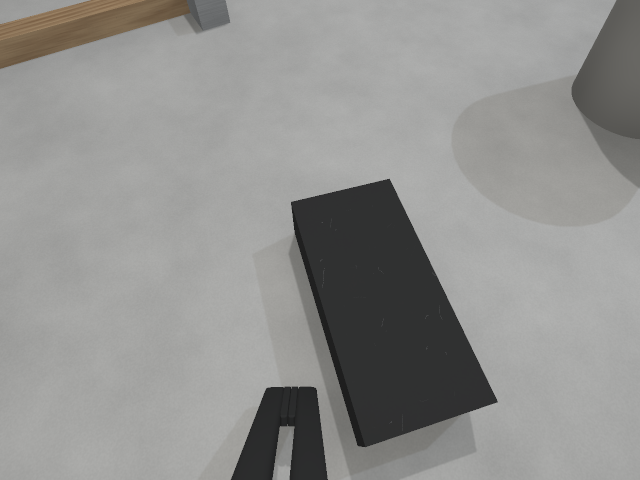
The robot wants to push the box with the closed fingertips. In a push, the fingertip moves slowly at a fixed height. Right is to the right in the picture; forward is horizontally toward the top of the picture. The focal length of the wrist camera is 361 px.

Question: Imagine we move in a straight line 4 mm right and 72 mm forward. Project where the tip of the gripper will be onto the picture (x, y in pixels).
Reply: [307, 219]

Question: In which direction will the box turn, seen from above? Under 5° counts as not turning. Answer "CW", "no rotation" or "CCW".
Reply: CW

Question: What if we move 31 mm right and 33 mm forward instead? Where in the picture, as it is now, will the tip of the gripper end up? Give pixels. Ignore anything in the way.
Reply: [372, 300]
